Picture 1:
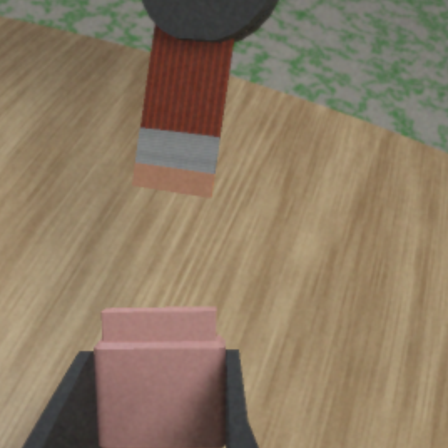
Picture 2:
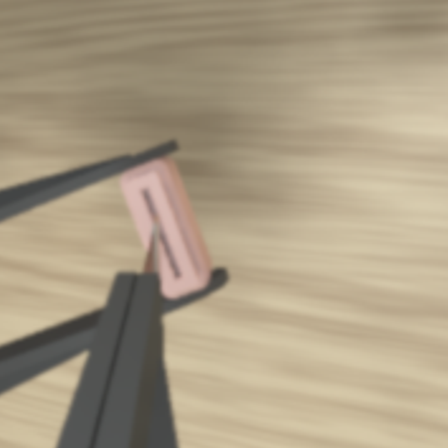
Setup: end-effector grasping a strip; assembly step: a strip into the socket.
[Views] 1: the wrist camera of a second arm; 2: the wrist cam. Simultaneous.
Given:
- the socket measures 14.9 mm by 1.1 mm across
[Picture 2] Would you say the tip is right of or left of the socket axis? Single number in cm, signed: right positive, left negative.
+0.09

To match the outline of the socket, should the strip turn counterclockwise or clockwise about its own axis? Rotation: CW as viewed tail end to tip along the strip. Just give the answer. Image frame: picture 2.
counterclockwise

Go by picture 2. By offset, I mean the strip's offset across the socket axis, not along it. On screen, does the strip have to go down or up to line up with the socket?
Up

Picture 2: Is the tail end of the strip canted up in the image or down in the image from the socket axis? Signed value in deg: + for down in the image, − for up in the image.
+10

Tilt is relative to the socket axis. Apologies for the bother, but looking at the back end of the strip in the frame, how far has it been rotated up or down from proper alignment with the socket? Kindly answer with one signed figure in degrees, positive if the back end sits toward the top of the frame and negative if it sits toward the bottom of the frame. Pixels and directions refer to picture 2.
-10°

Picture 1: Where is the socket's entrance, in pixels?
(159, 309)

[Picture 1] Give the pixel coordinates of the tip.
(170, 191)

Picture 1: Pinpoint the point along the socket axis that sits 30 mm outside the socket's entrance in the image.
(154, 130)

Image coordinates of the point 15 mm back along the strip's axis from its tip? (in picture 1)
(183, 102)

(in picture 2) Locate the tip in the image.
(158, 264)

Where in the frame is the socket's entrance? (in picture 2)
(162, 233)

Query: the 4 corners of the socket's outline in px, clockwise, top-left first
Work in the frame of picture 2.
(141, 190), (148, 188), (182, 276), (175, 278)

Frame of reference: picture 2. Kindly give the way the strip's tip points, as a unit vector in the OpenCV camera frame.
[0.05, -0.37, 0.93]

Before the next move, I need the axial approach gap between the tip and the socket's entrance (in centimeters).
1.97

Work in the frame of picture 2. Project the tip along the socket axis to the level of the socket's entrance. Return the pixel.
(167, 247)

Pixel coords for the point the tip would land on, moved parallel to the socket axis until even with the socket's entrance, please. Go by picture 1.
(173, 309)

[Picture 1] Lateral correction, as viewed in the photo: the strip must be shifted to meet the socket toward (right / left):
Left

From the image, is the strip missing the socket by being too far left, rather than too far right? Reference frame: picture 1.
No
